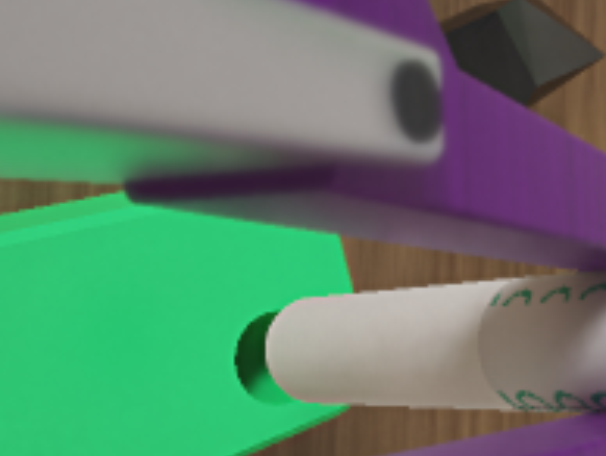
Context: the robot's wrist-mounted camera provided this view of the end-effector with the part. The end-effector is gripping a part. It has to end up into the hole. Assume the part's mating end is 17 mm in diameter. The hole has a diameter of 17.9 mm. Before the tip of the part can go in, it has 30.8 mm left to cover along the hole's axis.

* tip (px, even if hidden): (313, 350)
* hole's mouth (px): (278, 358)
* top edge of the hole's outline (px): (282, 311)
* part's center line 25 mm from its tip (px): (403, 348)
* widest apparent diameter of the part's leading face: 95 px
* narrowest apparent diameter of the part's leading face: 88 px
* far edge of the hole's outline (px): (319, 361)
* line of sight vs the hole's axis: 34 deg
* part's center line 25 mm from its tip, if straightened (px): (419, 357)
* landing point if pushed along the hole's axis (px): (204, 343)

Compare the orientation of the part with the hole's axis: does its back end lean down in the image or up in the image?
up

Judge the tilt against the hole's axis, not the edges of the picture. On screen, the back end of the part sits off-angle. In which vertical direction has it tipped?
Up

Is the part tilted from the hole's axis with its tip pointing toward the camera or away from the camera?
away

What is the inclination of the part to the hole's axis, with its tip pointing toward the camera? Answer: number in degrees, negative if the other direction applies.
-7

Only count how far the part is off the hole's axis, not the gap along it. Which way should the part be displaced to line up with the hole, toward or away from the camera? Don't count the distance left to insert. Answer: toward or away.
away

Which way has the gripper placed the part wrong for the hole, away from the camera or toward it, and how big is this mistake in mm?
Toward the camera, 14.9 mm.
